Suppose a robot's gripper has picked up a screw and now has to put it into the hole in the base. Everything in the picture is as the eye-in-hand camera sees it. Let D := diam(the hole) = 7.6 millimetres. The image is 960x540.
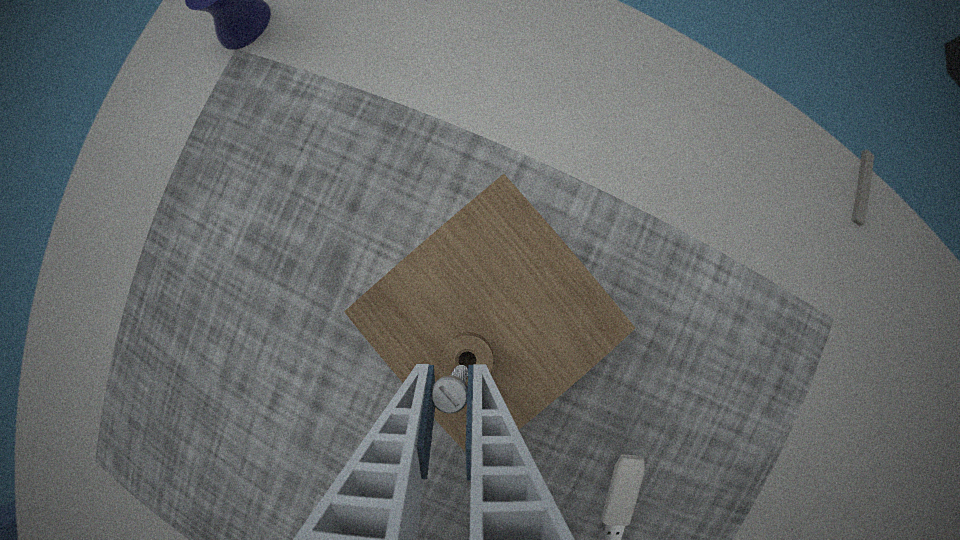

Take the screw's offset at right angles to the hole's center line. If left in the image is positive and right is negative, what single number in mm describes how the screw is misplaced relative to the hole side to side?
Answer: +1.7 mm

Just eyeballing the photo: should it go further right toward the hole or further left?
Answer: It should go further right.

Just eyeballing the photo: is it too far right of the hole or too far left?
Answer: It's too far left.

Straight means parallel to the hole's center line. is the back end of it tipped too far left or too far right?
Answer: left

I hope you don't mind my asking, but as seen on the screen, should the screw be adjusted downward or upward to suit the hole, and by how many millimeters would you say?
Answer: Upward, 2.4 mm

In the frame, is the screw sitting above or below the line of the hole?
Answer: Below
